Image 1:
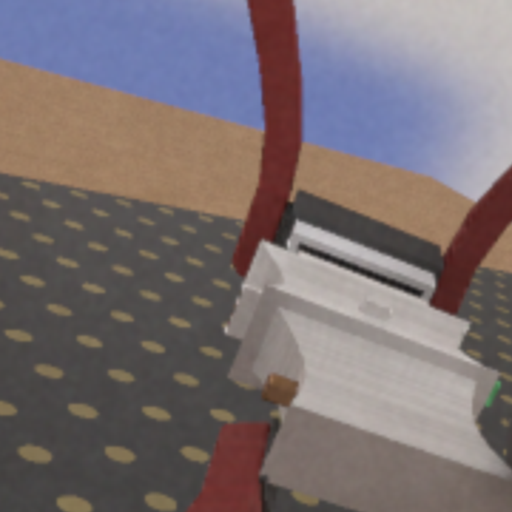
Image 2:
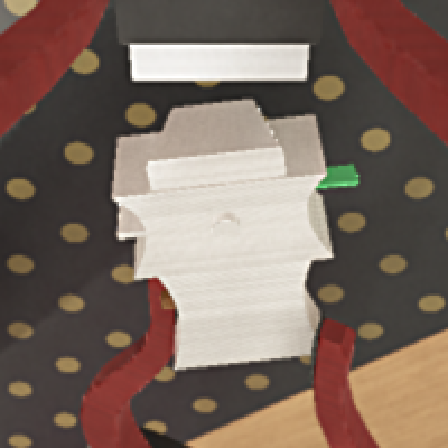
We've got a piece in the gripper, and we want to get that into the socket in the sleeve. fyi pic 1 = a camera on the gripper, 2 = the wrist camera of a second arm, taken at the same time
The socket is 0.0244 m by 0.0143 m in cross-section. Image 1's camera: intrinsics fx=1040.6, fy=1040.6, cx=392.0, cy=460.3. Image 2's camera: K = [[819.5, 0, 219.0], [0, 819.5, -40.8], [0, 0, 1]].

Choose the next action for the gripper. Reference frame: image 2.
Swing the piece's tail end 7° left and 3° farther from the camera, pivoting on its leading end. Turn it 2° counterclockwise, as seen from its tail end. Shift the piece 1.2 mm right and 4.0 mm farther from the camera. Then push it straight in.
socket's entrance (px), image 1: (348, 302)
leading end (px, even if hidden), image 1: (347, 310)
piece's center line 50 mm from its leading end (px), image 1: (387, 447)
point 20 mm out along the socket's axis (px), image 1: (344, 344)
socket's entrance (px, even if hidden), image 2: (219, 43)
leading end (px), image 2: (212, 128)
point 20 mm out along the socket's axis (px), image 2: (219, 129)
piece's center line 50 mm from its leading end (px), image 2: (243, 310)
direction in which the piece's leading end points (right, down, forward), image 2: [-0.12, -0.85, -0.51]
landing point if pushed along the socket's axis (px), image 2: (212, 60)
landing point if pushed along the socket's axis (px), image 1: (350, 280)

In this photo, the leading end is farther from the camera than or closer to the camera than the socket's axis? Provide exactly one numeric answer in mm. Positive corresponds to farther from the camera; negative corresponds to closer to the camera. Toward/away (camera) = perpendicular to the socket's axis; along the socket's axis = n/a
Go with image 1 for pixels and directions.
-4.2
